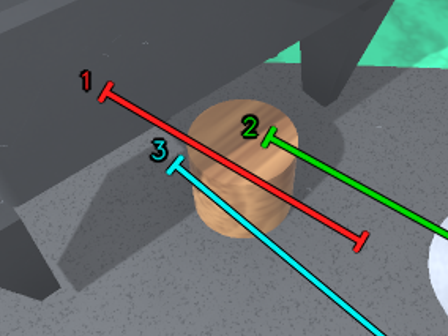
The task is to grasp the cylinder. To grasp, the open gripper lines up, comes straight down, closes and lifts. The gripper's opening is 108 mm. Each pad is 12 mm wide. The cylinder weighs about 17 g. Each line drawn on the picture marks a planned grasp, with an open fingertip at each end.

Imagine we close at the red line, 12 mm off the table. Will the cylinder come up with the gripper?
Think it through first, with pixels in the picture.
Open fingertips: [105, 91] and [361, 241]
Way in: clear.
The fingers overlap it by 19 mm from their tips.
Width at the pads: 33 mm
Once gripped, the pads press on it head-on.
Weight: about 17 g
Center of mass: [243, 169], 1 mm horizontally from the middle of where it's gripped
The pads can hold that.
Answer: Yes.
